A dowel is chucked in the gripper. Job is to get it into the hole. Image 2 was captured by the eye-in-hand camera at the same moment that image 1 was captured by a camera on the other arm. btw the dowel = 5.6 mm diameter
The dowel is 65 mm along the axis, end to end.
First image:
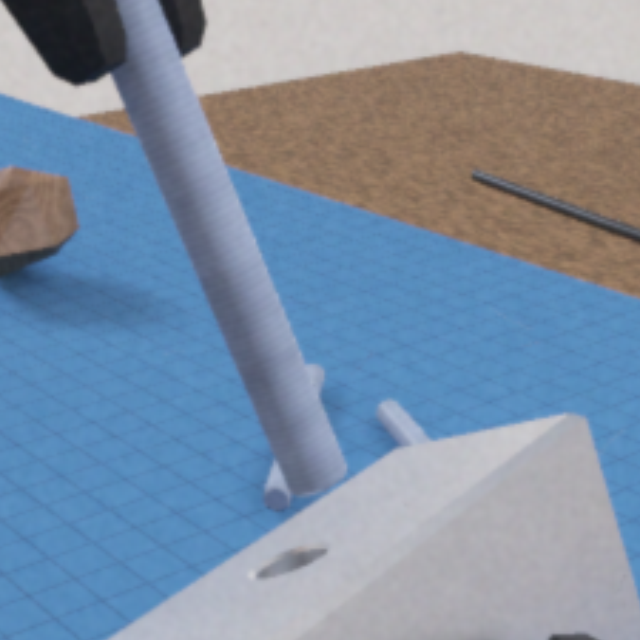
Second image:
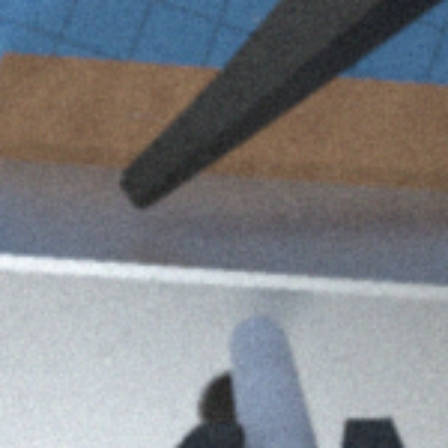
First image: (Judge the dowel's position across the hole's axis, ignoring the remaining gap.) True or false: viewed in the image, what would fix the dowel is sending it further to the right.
False
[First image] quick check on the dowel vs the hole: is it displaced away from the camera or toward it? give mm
toward the camera, 7.3 mm
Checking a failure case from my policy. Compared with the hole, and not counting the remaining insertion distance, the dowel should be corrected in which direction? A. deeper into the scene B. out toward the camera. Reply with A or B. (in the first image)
A
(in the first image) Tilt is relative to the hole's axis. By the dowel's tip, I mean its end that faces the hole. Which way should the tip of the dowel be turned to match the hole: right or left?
Left
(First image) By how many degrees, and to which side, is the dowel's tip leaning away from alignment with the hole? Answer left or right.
3 degrees, right
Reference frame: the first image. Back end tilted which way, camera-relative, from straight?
Toward the camera.
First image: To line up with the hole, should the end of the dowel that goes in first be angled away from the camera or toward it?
toward
